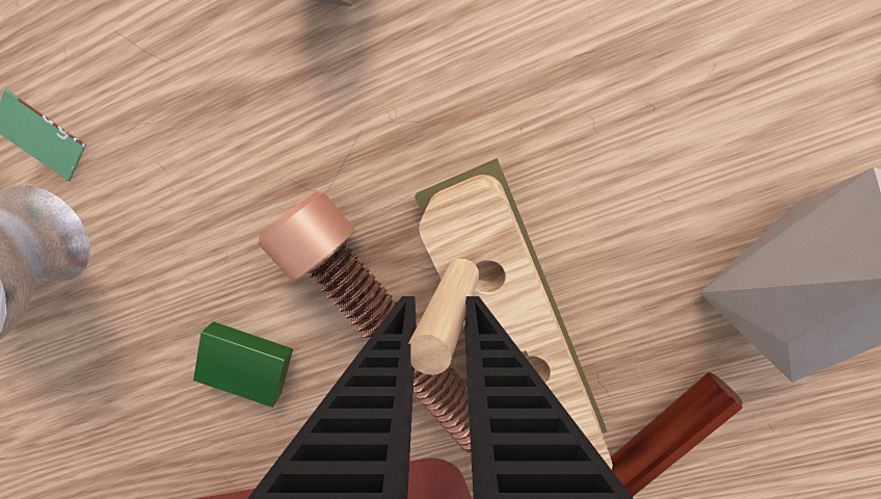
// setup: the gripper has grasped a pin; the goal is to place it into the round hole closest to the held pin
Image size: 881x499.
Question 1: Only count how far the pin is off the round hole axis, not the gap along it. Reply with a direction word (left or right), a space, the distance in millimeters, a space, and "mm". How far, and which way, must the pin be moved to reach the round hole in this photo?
right 8.4 mm
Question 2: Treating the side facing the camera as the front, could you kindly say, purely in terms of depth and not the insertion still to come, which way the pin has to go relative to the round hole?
Toward the back
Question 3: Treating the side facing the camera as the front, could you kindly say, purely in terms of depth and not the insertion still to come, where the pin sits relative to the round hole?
In front of it
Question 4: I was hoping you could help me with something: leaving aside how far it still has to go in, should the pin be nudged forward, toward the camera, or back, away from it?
back
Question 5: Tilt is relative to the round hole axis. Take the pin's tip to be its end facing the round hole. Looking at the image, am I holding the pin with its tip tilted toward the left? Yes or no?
No
